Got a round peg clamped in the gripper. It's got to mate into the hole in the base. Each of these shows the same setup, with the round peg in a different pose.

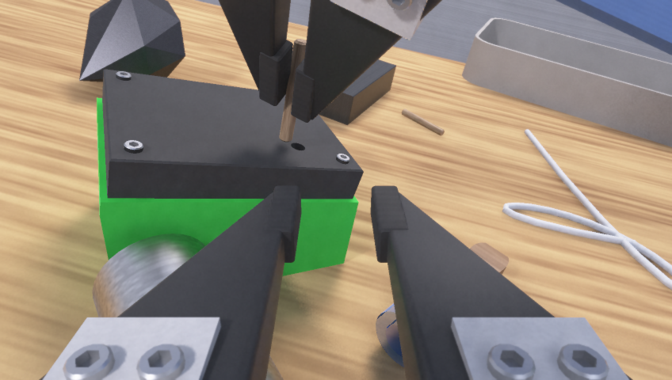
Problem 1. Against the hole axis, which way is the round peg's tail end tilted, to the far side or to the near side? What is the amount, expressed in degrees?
1.4 deg to the near side
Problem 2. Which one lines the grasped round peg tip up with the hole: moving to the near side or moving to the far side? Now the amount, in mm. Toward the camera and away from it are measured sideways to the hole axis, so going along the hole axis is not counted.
2.1 mm to the far side
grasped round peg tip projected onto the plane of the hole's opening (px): x=283, y=145

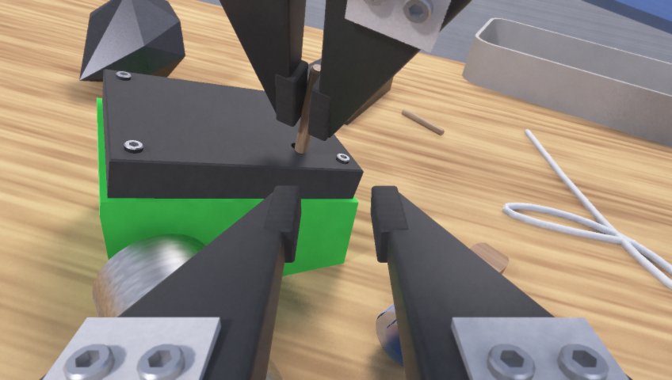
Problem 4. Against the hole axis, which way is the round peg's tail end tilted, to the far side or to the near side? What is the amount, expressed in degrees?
18.1 deg to the near side
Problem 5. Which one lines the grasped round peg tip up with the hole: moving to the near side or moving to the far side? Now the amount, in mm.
2.9 mm to the far side
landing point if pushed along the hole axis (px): x=300, y=151

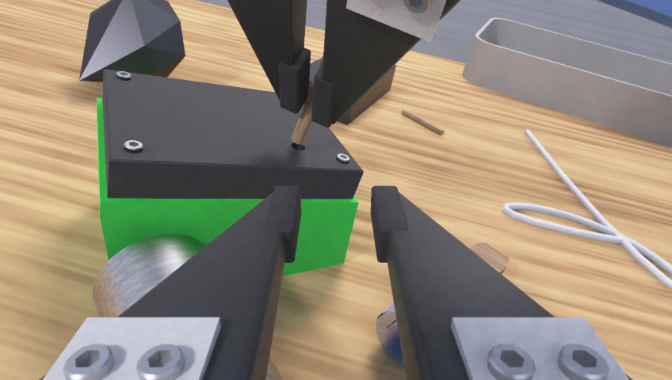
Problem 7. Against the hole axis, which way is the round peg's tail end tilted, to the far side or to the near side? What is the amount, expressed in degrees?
4.5 deg to the near side
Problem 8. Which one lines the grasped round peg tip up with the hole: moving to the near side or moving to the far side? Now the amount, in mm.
2.0 mm to the far side
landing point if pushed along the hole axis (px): x=294, y=148

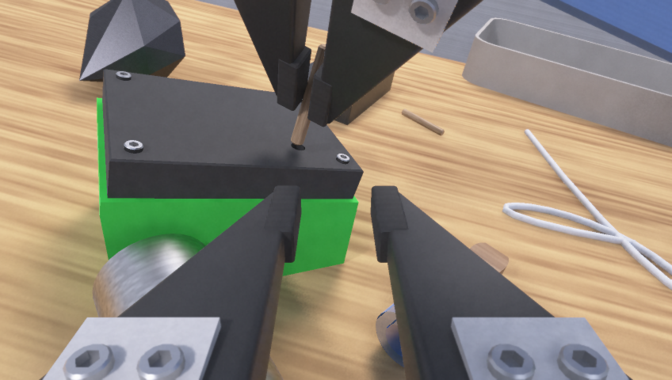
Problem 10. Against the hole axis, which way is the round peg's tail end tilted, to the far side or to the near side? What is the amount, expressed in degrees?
0.6 deg to the far side
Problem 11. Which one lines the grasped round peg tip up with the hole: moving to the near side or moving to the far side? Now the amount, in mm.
3.1 mm to the far side
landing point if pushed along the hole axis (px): x=294, y=150

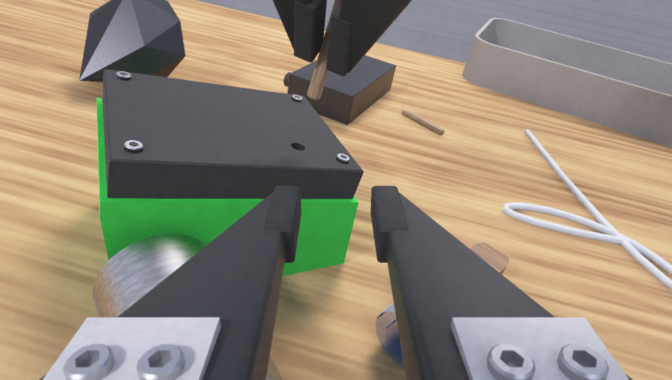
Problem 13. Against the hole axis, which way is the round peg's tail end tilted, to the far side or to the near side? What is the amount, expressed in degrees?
0.0 deg
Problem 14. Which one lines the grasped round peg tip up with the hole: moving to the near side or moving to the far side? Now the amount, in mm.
0.0 mm
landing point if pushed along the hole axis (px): x=298, y=146

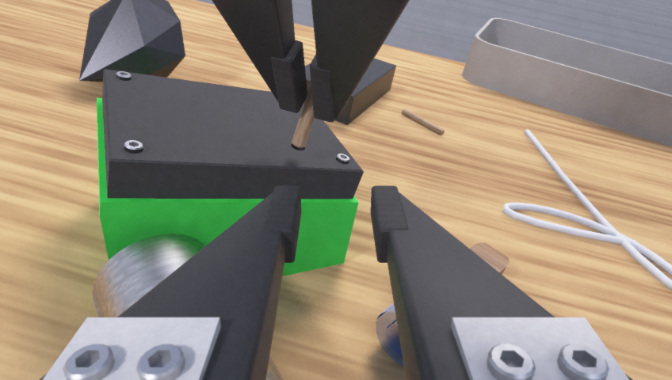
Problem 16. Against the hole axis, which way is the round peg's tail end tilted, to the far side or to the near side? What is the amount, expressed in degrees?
7.1 deg to the far side
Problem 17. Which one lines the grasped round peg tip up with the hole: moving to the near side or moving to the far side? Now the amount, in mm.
8.9 mm to the far side
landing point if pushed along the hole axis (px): x=293, y=159

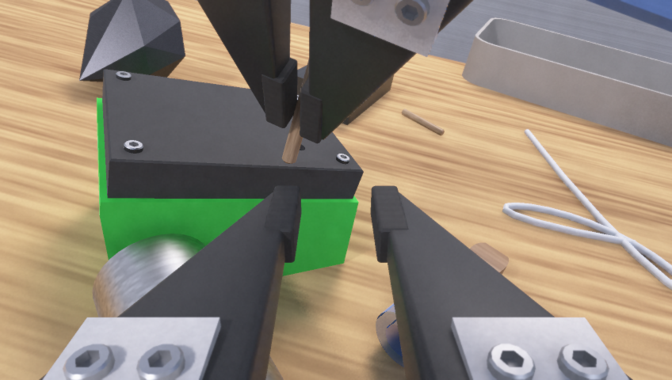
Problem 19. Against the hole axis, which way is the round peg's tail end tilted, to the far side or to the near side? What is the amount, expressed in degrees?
1.5 deg to the far side
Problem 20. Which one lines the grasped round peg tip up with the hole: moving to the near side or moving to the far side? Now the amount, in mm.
15.3 mm to the far side
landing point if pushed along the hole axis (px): x=286, y=168

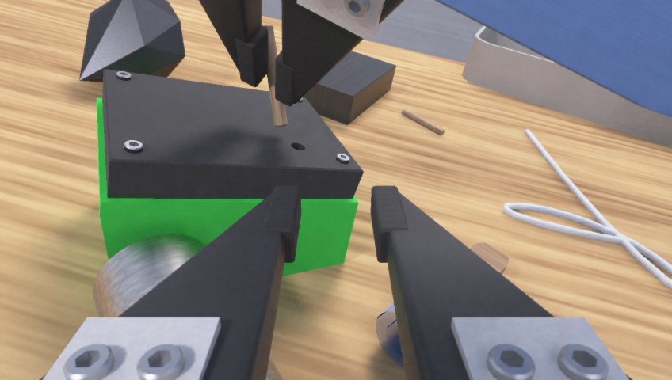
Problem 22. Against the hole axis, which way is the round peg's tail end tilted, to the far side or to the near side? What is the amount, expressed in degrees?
21.2 deg to the far side
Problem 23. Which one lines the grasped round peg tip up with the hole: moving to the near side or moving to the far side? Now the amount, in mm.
2.4 mm to the near side
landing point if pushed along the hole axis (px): x=278, y=137
